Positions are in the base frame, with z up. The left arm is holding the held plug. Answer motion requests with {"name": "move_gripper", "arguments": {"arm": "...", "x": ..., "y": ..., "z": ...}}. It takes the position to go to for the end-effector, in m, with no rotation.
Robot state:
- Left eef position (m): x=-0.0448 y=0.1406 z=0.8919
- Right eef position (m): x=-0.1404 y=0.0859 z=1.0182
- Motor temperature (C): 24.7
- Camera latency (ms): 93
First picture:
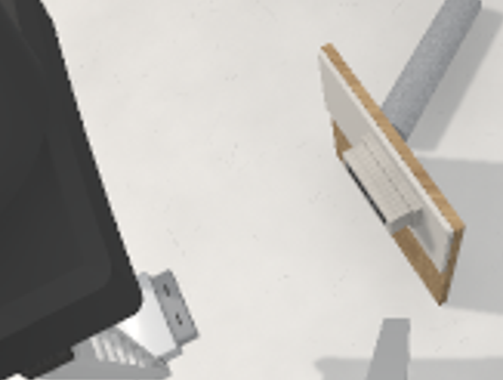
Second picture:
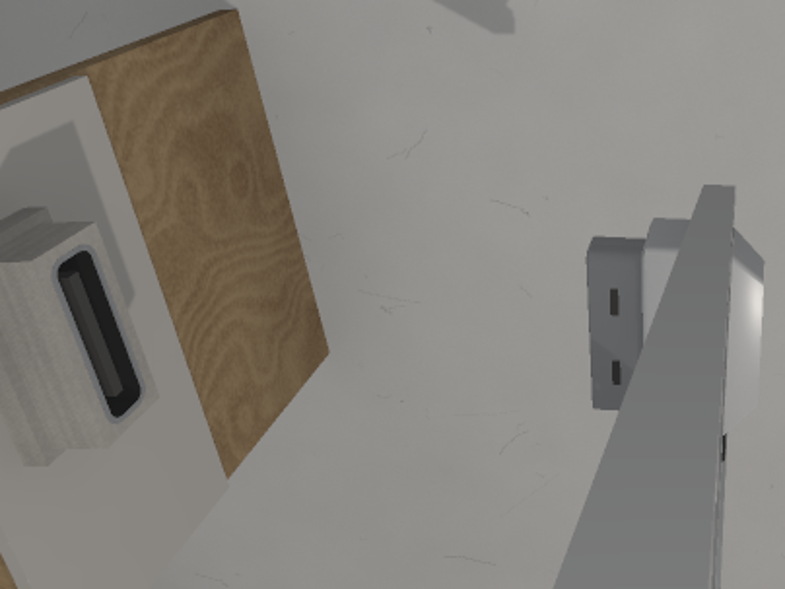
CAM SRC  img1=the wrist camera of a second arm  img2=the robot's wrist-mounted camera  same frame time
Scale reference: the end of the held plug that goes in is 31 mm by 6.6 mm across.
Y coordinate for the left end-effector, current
0.1406
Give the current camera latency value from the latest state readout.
93 ms
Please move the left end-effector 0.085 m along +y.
{"name": "move_gripper", "arguments": {"arm": "left", "x": -0.0448, "y": 0.2256, "z": 0.8919}}
